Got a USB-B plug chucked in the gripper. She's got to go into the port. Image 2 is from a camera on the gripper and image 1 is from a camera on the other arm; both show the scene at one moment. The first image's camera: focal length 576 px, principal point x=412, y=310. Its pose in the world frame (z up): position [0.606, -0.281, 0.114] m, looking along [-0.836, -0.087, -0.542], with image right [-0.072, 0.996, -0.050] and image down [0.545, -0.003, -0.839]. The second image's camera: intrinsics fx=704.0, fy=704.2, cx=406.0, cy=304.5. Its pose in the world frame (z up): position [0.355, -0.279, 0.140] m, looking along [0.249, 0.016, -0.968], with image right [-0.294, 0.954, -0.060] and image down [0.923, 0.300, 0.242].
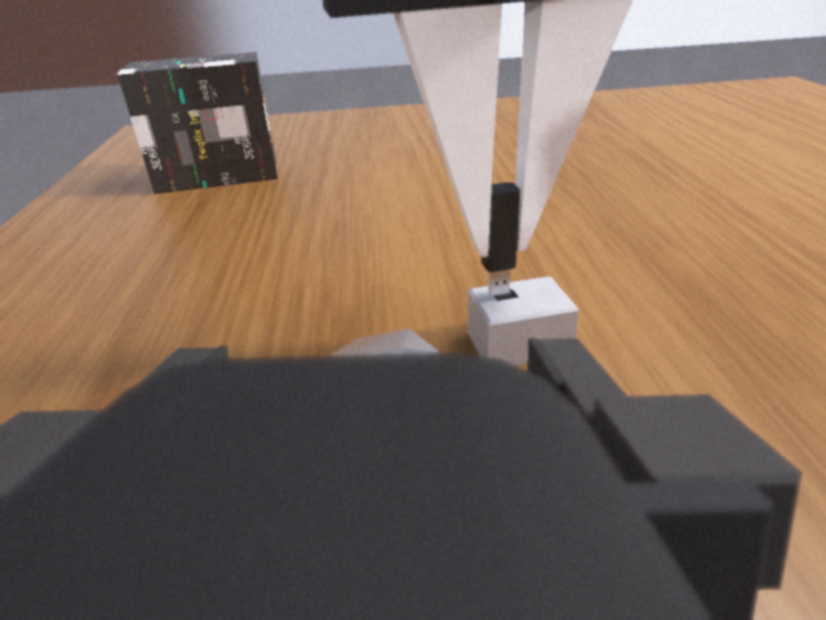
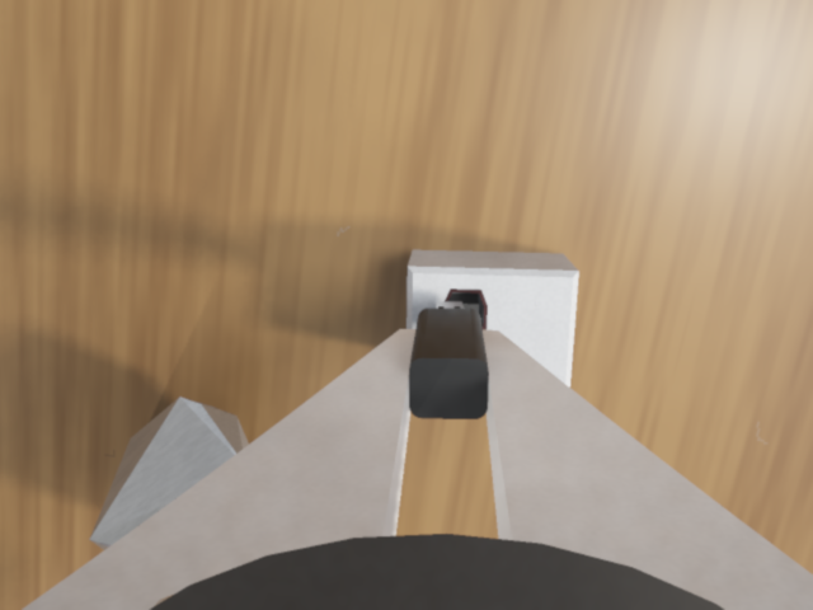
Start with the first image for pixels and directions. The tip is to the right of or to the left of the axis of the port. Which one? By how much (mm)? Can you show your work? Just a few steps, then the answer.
Tip at x=497, y=290, port at x=504, y=293
Gap along the axis ≈ 3.0 mm
Pushed straight in, it lands at x=497, y=296
Its miss has a component of 7.2 px to the left
Scale that way ≈ 2.36 px/mm
Offset = 7.2 / 2.36 = 3.1 mm
=> 3.1 mm left
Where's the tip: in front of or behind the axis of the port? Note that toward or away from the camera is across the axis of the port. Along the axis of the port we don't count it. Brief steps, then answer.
The first image: tip at x=497, y=290, port at x=504, y=293
The second image: tip at x=449, y=317, port at x=465, y=309
Let g be the gap along the axis, d the offset away from the first image's camera, and s the offset to the right in the first image
s ≈ -3.0 mm
In the first image it looks 1.4 mm out along the axis: 0.85 g + 0.52 d = 1.4
In the second image it looks 1.4 mm out along the axis: 0.25 g - 0.86 d + 0.44 s = 1.4
Solving: g = 3.0 mm, d = -2.3 mm
=> In front
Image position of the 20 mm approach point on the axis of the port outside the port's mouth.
x=506, y=252
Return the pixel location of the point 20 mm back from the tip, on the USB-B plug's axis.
x=498, y=248
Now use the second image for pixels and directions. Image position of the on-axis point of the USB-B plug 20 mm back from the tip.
x=448, y=343
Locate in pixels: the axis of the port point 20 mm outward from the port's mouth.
x=467, y=334
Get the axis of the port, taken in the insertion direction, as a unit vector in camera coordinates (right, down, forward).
[0.06, -0.24, 0.97]
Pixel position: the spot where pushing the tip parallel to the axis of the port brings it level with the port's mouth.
x=449, y=313
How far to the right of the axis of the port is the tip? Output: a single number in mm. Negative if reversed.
-3.7
